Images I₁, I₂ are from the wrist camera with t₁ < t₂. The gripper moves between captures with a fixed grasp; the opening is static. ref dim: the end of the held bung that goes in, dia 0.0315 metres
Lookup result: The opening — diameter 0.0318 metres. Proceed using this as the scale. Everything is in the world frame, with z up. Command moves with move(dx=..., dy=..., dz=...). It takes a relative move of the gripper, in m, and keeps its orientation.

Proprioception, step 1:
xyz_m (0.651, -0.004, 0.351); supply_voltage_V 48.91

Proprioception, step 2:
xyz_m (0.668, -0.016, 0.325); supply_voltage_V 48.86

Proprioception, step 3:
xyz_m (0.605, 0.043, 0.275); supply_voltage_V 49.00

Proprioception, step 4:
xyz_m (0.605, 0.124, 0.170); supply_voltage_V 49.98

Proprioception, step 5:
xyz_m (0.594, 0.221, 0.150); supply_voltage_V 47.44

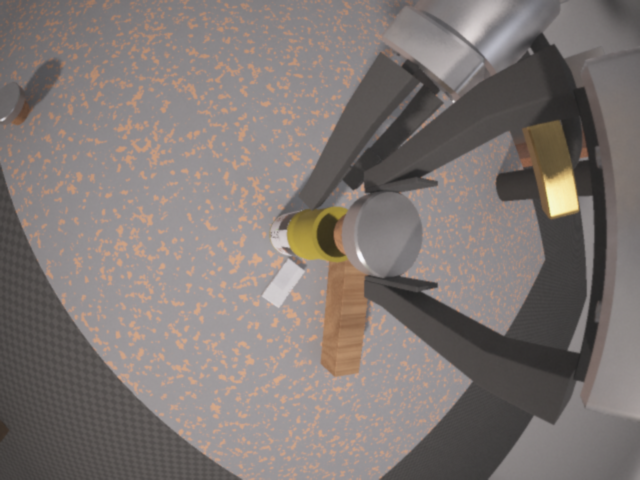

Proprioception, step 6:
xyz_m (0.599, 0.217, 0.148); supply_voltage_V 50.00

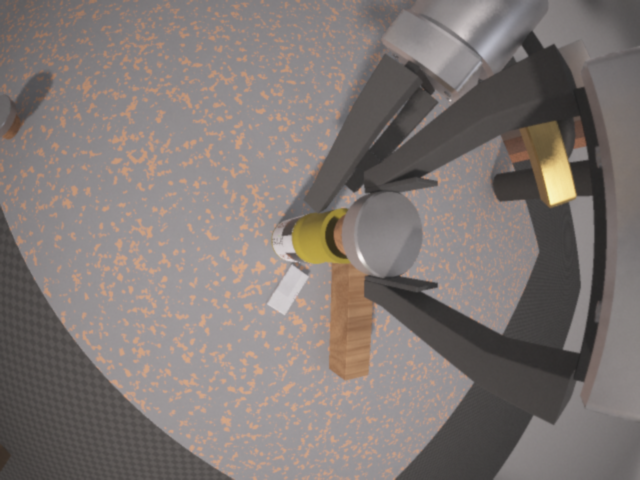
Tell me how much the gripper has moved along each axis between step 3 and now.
(-0.006, 0.174, -0.127)
